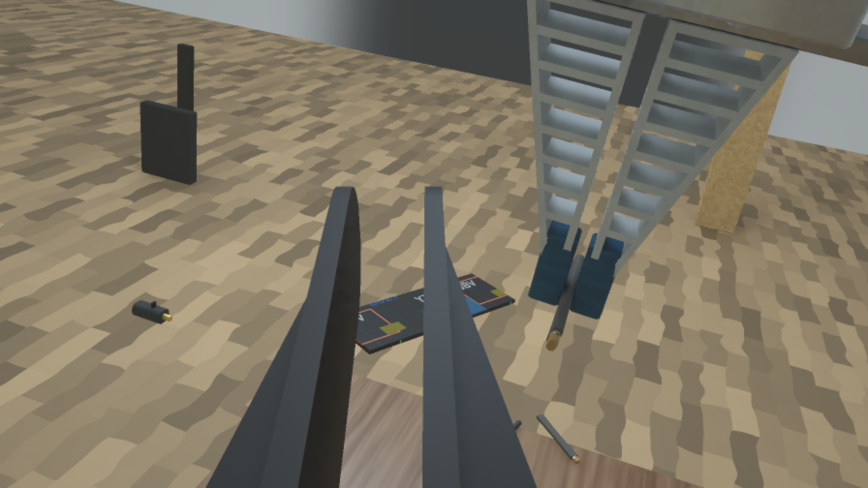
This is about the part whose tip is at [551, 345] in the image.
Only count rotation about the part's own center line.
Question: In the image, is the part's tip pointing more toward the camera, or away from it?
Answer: Toward
